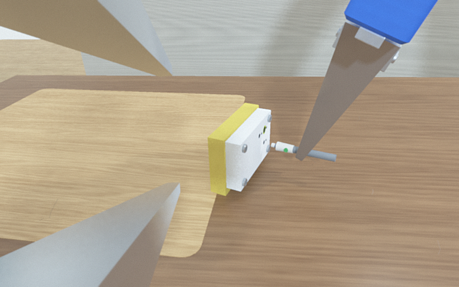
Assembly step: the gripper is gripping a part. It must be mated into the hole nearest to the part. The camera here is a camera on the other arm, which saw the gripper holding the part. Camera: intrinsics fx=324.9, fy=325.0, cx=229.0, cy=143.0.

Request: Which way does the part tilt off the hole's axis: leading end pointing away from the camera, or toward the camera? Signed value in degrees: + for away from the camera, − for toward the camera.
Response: +3
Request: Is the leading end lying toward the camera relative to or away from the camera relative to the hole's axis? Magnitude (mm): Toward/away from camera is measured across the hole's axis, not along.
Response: Can't tell exactly from this view: probably between 7.0 mm toward and 7.0 mm away. I'd look again from closer, or from another side.
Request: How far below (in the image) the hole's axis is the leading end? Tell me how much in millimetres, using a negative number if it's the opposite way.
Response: +1.0
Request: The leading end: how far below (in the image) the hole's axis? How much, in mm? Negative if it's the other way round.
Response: +1.0
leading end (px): [271, 144]
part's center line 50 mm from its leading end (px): [330, 157]
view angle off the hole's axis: 74°
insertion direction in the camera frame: [-0.91, -0.19, 0.38]
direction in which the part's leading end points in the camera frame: [-0.89, -0.20, 0.42]
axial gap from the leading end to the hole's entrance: 7.9 mm
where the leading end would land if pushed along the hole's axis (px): [263, 143]
